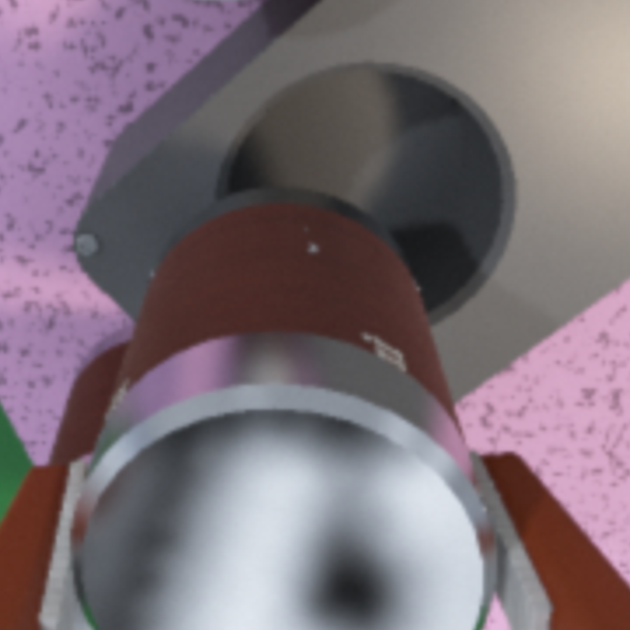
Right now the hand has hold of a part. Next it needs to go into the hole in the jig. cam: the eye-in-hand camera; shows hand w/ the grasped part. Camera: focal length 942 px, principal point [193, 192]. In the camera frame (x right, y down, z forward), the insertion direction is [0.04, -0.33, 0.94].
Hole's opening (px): [363, 210]
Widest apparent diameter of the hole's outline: 283 px
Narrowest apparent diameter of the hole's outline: 259 px
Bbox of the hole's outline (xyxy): [224, 73, 505, 334]
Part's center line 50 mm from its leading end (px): [279, 461]
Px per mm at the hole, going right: 5.1
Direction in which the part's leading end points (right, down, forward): [0.09, -0.32, 0.94]
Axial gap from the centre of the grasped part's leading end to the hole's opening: 9 mm
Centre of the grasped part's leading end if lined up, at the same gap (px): [370, 226]
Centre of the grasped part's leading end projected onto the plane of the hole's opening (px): [279, 290]
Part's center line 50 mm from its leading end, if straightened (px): [298, 463]
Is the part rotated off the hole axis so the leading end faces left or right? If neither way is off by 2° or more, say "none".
Right
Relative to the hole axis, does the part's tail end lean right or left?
Left
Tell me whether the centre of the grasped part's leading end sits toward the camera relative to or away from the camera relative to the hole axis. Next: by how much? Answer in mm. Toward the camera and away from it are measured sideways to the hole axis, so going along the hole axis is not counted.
Away, 13 mm
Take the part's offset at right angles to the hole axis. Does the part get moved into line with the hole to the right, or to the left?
right
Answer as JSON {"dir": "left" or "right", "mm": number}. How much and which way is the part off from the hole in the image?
{"dir": "left", "mm": 20}
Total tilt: 3°
